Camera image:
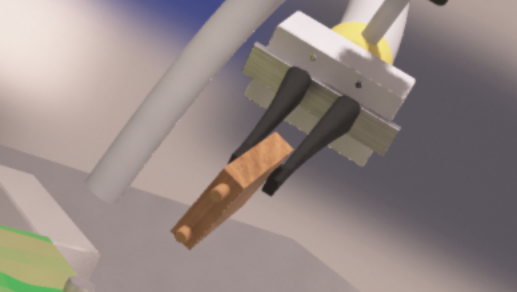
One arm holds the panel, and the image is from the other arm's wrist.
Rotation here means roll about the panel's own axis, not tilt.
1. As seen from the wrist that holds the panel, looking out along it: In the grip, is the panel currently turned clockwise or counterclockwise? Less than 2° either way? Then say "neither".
counterclockwise

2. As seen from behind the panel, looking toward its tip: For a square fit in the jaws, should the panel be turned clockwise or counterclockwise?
clockwise

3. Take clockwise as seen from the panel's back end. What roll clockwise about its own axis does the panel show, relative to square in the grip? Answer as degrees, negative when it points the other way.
-12.1
